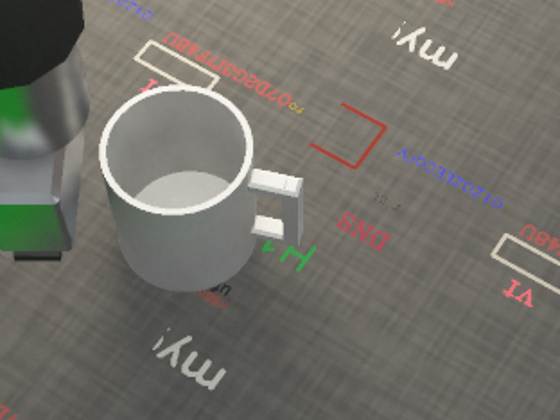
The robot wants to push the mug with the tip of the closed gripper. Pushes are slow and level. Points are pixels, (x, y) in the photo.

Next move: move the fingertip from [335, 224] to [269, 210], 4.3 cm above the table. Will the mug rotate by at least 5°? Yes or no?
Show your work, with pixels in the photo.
In the photo, it goes mostly left.
The center of mass is at [193, 199]. Projected to the push's height, it's at [192, 195].
The push's line passes through the center of mass.
Pushing left, through the center of mass, slides it with almost no turn.
Answer: No
